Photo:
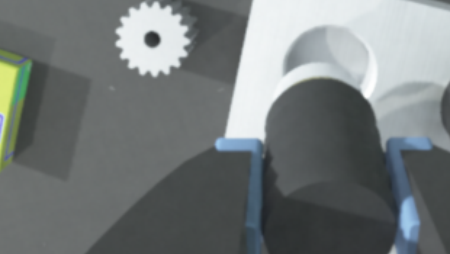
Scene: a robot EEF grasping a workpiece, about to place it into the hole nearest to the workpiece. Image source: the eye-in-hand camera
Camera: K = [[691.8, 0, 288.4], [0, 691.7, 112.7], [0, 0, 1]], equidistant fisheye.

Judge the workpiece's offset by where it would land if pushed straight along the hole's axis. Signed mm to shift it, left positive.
-3.2 mm
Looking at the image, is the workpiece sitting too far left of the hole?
Yes
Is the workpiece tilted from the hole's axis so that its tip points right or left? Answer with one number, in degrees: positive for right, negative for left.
-2
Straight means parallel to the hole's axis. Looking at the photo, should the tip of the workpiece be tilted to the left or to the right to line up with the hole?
To the right.
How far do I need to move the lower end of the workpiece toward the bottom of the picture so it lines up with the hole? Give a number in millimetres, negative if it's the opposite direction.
-5.5
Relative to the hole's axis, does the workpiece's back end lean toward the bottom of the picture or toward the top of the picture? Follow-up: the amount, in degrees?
10° down
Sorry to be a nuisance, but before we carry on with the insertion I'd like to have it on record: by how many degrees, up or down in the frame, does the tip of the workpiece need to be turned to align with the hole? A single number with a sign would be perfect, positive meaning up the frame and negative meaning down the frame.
-10°
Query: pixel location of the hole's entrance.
(329, 71)
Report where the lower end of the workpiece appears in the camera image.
(318, 102)
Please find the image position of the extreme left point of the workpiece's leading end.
(275, 103)
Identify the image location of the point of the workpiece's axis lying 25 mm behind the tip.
(322, 150)
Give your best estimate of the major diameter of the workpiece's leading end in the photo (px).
86
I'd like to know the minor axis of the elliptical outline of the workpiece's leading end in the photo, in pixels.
77
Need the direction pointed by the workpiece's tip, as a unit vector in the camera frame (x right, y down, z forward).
[0.00, -0.46, 0.89]
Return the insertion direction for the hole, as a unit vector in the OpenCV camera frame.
[0.03, -0.29, 0.96]
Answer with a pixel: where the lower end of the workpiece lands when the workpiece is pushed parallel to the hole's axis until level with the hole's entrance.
(317, 90)
